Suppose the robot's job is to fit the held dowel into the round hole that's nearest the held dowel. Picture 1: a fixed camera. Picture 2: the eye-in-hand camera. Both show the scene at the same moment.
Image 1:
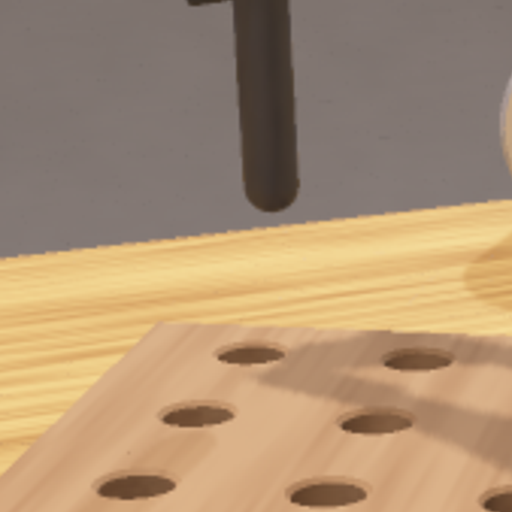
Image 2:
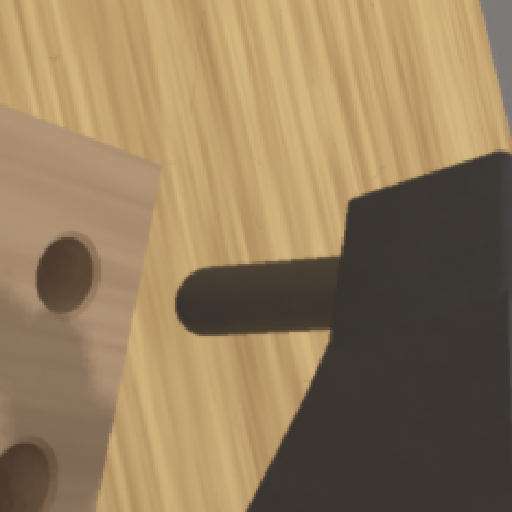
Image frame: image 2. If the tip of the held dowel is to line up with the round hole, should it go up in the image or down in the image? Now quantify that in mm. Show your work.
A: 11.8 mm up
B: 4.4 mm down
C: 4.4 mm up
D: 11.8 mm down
Tip at (183, 303), round hole at (69, 274)
Gap along the axis ≈ 22.9 mm
Pushed straight in, it lands at (57, 309)
Its miss has a component of 33.8 px down in the image
Scale that way ≈ 7.76 px/mm
Offset = 33.8 / 7.76 = 4.4 mm
Final answer: C
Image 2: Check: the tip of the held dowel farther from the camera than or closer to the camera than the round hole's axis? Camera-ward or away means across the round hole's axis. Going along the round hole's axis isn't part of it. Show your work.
Image 2: tip at (183, 303), round hole at (69, 274)
Image 1: tip at (273, 211), round hole at (251, 352)
Let g be the gap along the axis, d the offset away from image 2's camera, and s the offset downward in image 2
s ≈ 4.4 mm
In image 2 it looks 14.0 mm out along the axis: 0.67 g + 0.74 d - 0.01 s = 14.0
In image 1 it looks 21.2 mm out along the axis: 0.95 g + 0.31 d - 0.02 s = 21.2
Solving: g = 23.0 mm, d = -1.9 mm
Final answer: Closer
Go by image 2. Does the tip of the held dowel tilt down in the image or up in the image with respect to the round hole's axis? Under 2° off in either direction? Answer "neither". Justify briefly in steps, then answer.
Tip at (183, 303)
20 mm back along its center line: (313, 294)
If it were straight, that would be at (307, 297)
The difference has a component of 2.5 px up in the image
At about 8.84 px/mm, that's 2.5 / 8.84 = 0.3 mm
Its back end leans asin(0.3 / 20) = 1° that way, so its tip points down in the image
Final answer: neither
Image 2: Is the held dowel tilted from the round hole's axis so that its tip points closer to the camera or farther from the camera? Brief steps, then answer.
If it were straight, the held dowel would be seen about 47° from end-on
It's seen about 50° from end-on
Its back end leans 50 - 47 = 3° farther from the camera, so its tip points closer to the camera
Final answer: Closer
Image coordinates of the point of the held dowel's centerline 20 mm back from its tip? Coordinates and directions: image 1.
(265, 81)
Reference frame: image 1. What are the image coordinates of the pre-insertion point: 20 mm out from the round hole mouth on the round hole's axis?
(245, 227)
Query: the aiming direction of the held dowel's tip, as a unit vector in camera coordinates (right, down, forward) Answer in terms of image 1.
[0.00, 0.97, 0.26]
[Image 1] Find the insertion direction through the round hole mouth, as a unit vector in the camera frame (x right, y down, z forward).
[-0.03, 0.95, 0.31]
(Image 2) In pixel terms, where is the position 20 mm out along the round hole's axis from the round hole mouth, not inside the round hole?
(176, 267)
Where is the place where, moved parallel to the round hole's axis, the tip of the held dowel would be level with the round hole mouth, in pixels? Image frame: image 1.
(279, 355)
